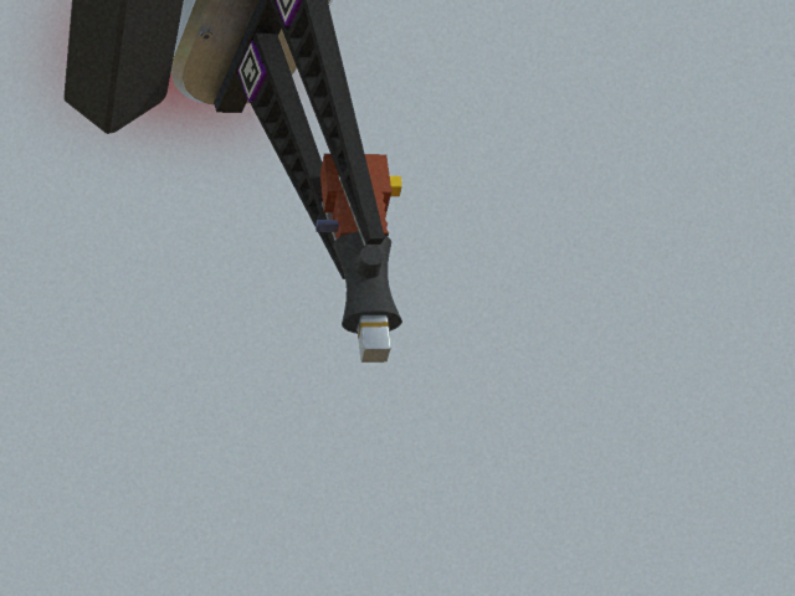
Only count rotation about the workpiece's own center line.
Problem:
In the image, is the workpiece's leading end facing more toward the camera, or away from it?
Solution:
Toward

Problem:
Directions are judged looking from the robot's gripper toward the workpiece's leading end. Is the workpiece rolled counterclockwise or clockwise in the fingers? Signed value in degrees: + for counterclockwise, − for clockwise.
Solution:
-15

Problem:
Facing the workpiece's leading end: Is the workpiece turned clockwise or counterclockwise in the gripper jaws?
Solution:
Counterclockwise
